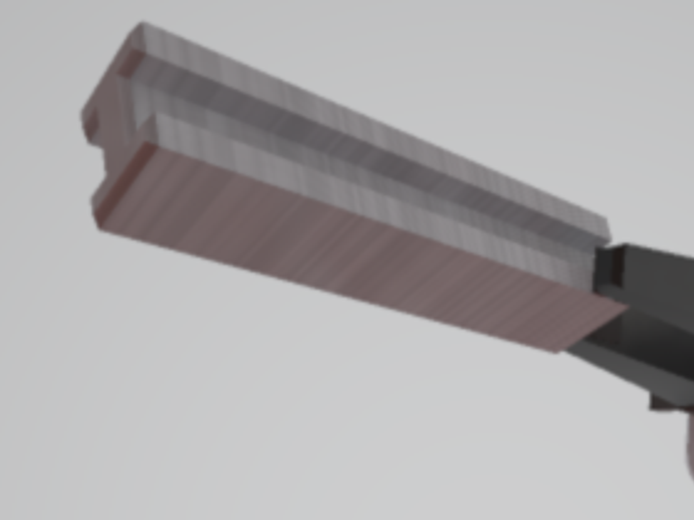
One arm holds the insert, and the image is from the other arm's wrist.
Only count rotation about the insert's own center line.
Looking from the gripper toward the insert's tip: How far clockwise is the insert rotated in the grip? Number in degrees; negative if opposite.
+22.2
